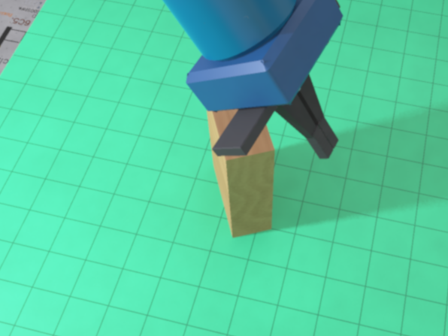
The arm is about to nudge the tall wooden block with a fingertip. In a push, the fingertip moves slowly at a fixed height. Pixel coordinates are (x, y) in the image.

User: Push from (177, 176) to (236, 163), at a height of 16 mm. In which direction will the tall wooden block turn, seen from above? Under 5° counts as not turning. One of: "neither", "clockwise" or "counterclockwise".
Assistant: clockwise
